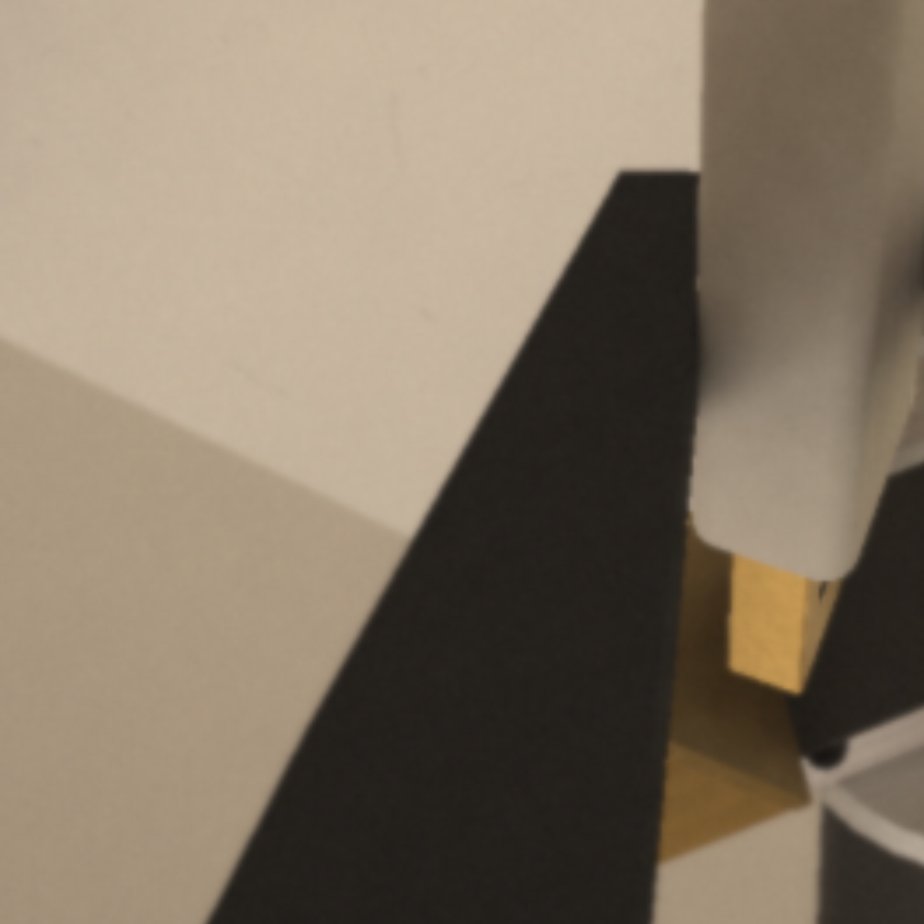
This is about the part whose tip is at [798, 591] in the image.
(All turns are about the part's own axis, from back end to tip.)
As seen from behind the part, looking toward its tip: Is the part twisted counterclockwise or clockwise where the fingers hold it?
clockwise
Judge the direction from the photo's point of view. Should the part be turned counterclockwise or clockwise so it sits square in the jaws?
counterclockwise
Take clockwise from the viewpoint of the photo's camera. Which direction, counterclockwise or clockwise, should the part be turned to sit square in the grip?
counterclockwise
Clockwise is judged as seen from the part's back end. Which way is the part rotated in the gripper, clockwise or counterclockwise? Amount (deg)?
clockwise, 19°
